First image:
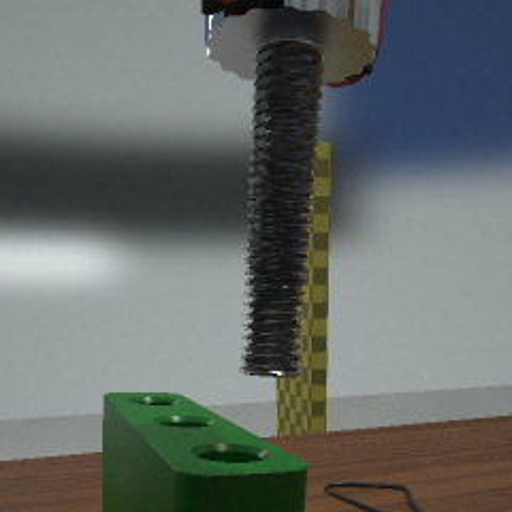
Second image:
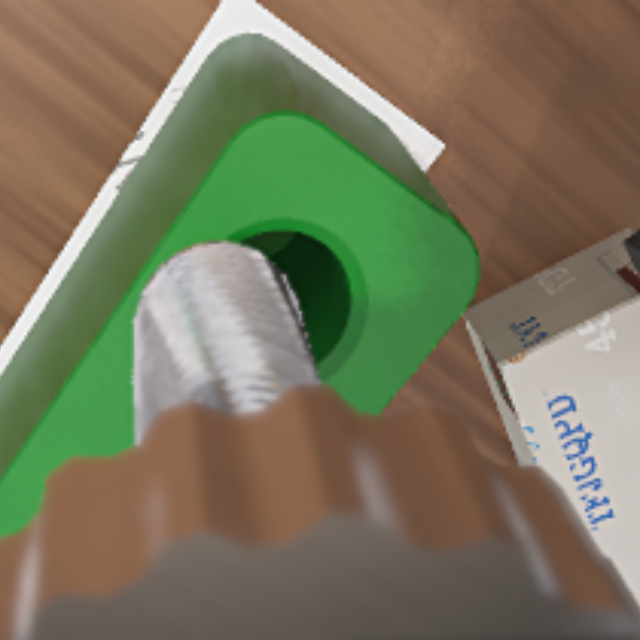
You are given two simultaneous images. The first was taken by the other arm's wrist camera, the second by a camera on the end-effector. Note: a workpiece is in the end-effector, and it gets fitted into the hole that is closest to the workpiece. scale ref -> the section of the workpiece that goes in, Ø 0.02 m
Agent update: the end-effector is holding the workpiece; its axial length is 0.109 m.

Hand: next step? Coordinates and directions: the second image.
Move the workpiece 8 mm right and 9 mm to the far side. Then slide it straight in.
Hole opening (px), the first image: (230, 452)
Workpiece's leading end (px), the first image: (270, 374)
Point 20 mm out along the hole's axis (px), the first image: (233, 388)
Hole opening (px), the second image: (276, 311)
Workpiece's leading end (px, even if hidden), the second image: (214, 320)
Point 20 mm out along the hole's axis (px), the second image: (288, 359)
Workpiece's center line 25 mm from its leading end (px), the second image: (225, 391)
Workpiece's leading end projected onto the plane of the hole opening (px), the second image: (206, 264)
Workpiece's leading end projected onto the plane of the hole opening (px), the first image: (265, 451)
